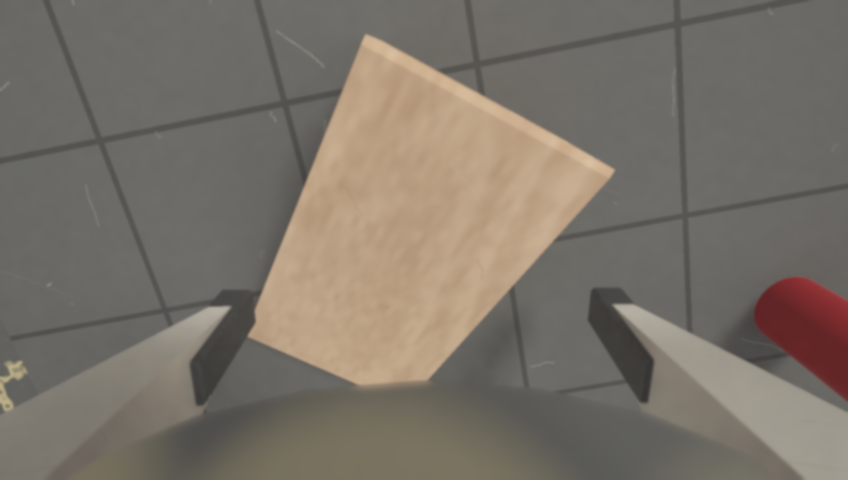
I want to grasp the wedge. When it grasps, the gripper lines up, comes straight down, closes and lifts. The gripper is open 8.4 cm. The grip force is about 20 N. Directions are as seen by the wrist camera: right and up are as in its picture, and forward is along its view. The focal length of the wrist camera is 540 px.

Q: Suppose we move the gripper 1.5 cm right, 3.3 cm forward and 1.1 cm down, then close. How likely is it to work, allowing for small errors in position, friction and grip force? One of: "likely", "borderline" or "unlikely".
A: unlikely

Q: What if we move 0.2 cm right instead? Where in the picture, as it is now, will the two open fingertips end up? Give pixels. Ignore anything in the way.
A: (264, 306) and (598, 305)

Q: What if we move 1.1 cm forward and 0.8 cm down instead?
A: (267, 332) and (576, 330)

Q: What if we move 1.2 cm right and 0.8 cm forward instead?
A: (311, 302) and (625, 301)

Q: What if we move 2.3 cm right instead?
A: (348, 306) and (681, 305)

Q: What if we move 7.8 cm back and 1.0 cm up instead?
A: (25, 308) and (810, 304)

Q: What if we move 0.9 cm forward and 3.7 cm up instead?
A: (266, 166) and (579, 164)
